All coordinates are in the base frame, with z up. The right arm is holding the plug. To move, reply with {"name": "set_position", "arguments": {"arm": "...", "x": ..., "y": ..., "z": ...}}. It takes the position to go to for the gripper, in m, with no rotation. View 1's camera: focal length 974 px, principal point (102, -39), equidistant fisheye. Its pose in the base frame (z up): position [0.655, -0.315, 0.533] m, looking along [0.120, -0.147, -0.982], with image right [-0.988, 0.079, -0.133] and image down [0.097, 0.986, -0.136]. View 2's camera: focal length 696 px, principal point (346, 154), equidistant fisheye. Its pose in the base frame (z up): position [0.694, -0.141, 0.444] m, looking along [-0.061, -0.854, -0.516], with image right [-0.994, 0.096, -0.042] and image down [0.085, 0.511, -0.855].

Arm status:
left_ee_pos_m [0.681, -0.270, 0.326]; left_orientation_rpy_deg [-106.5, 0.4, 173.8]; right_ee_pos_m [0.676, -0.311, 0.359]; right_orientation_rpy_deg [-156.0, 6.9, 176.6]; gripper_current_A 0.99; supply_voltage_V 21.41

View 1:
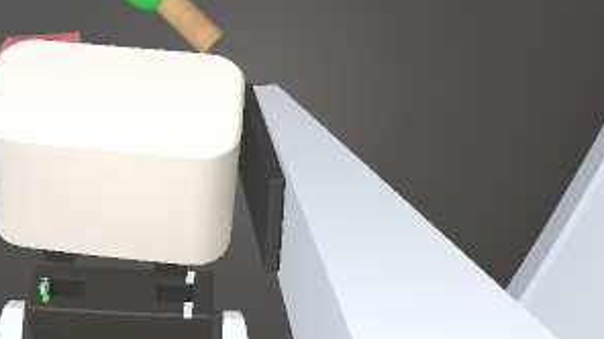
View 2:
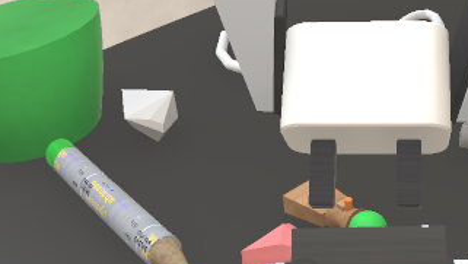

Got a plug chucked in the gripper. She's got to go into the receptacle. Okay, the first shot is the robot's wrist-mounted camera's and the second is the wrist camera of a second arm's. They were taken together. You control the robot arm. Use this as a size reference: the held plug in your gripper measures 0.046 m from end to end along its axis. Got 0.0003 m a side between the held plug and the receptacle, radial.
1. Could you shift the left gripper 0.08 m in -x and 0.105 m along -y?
{"name": "set_position", "arguments": {"arm": "left", "x": 0.601, "y": -0.375, "z": 0.326}}
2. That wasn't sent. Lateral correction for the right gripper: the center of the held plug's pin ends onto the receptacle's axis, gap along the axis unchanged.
{"name": "set_position", "arguments": {"arm": "right", "x": 0.675, "y": -0.310, "z": 0.360}}
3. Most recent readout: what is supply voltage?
21.41 V
